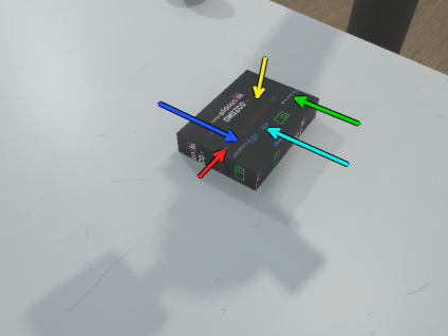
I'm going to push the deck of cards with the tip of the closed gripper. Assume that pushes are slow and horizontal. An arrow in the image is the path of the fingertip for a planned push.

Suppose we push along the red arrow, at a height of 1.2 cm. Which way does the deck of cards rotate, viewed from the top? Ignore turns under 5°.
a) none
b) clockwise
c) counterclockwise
a
